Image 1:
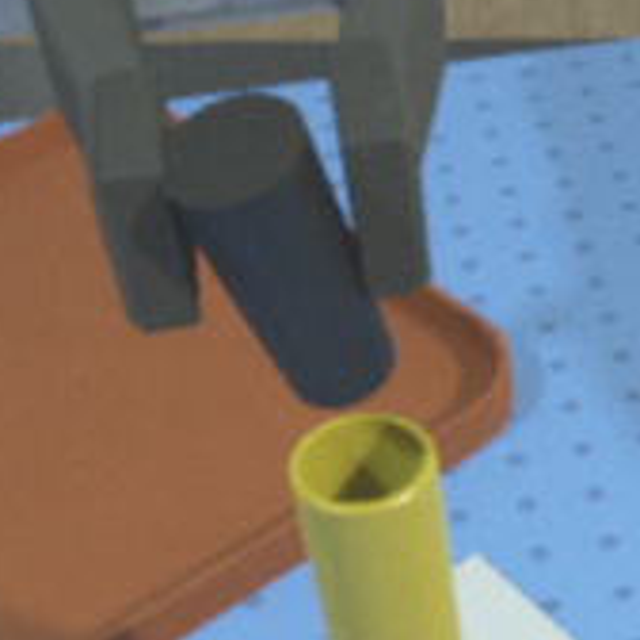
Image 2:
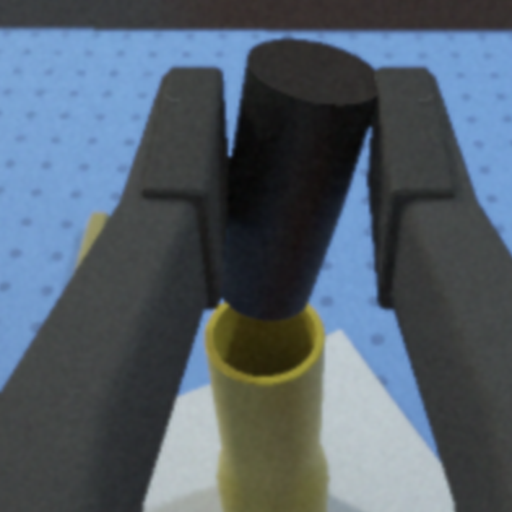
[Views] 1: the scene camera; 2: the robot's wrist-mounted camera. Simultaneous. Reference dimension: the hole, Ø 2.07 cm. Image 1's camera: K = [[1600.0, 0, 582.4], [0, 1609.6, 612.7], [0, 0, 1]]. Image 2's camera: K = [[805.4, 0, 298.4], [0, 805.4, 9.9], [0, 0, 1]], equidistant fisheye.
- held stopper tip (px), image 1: (342, 365)
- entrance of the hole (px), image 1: (362, 460)
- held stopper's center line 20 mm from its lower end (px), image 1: (297, 277)
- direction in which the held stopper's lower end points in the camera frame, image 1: [0.20, 0.50, 0.84]
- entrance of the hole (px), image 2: (264, 334)
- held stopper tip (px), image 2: (262, 286)
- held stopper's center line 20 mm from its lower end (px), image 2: (283, 200)
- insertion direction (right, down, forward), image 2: [0.00, 0.85, 0.53]
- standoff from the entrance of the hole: 0.018 m
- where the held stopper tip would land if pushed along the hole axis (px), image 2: (265, 342)
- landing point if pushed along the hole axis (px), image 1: (358, 452)
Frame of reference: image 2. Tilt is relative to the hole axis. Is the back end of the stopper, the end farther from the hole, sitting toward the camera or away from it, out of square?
Away from it
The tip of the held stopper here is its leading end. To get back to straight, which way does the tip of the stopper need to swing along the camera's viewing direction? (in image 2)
Away from the camera
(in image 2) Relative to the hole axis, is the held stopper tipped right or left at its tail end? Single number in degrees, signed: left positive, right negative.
-12
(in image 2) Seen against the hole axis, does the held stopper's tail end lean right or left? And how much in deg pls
12° right
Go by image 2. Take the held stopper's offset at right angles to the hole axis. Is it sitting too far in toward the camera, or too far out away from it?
Too far in toward the camera
